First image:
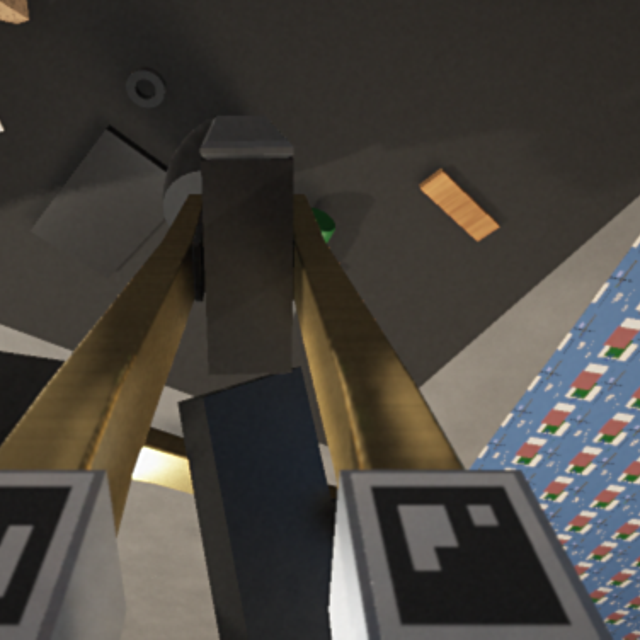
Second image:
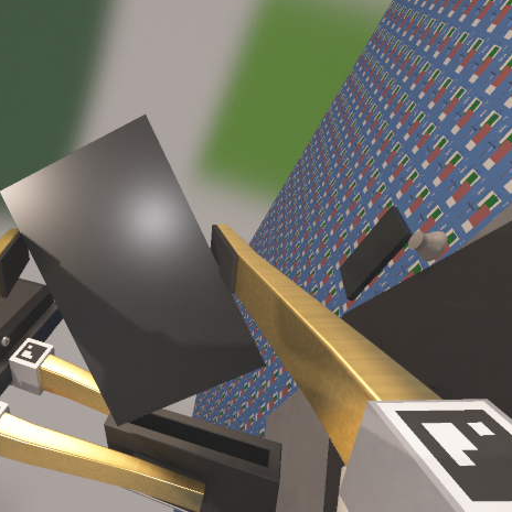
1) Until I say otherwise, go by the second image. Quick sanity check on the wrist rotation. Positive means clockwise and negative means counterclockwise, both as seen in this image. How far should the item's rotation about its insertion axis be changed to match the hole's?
24°
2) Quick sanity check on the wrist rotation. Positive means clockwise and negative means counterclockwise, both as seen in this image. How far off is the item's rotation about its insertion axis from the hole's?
-24°
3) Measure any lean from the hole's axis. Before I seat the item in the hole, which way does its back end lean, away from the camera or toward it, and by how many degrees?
Away from the camera, by 20 degrees.
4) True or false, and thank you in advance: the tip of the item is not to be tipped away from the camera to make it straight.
False
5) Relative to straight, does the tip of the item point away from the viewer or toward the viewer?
toward
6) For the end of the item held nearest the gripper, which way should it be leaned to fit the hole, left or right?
right
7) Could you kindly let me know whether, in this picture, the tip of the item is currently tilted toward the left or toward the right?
The tip is tilted toward the right.
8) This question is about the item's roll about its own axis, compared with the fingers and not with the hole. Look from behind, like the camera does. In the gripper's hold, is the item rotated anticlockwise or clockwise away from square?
It's rotated clockwise by 6 degrees.
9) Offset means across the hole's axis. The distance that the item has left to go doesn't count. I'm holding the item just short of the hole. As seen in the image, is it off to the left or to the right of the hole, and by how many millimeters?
To the right, 1 mm
